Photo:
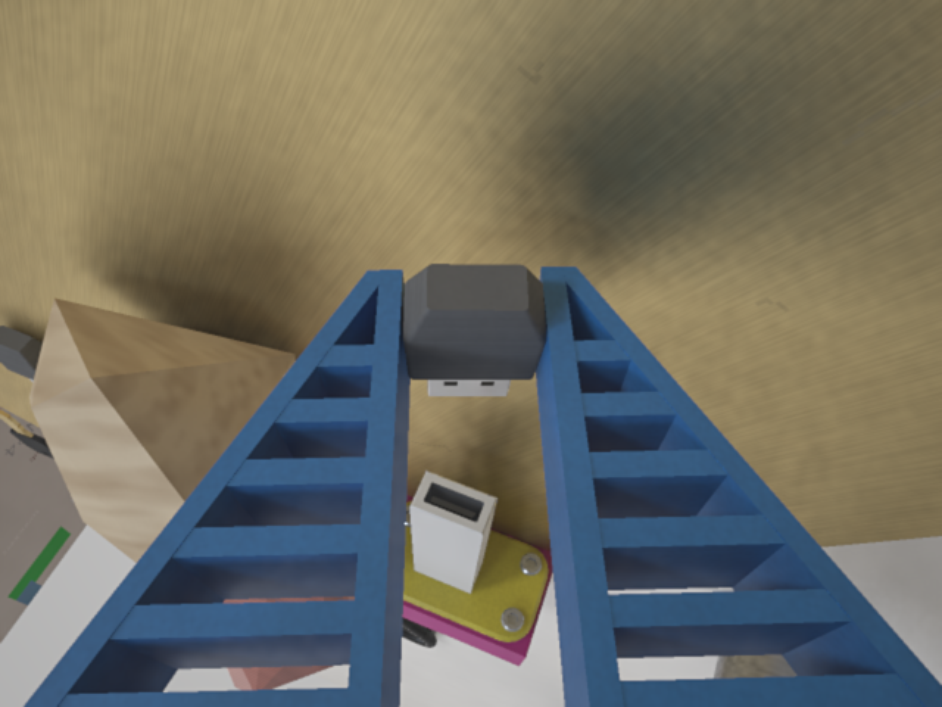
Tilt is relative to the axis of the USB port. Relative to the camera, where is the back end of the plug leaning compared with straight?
Toward the camera
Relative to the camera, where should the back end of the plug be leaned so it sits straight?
Away from the camera
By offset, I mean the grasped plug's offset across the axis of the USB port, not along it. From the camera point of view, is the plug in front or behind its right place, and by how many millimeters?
Behind, 1.7 mm
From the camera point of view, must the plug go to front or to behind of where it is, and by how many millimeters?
To front, 1.7 mm
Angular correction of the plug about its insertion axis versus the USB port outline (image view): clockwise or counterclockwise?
clockwise
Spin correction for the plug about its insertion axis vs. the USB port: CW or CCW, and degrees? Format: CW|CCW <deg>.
CW 22
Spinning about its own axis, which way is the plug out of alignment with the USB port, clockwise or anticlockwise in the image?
It's out anticlockwise.
